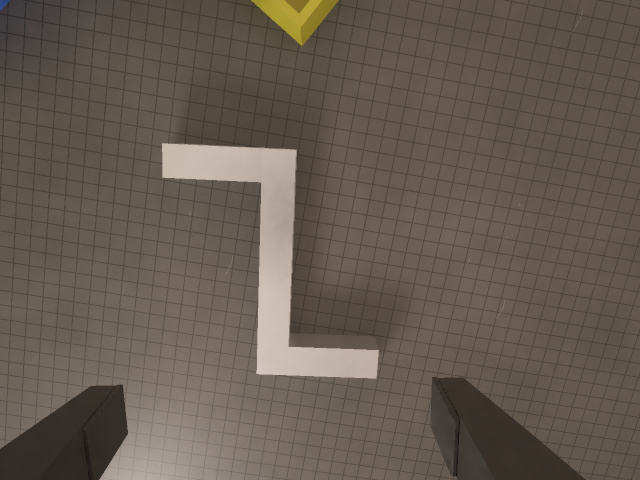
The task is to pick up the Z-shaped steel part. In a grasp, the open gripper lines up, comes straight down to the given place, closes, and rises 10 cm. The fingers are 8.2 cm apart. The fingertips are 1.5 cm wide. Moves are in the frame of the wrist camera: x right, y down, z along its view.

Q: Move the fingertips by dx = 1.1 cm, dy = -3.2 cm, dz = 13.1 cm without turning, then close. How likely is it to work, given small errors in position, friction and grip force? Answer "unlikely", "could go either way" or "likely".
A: likely
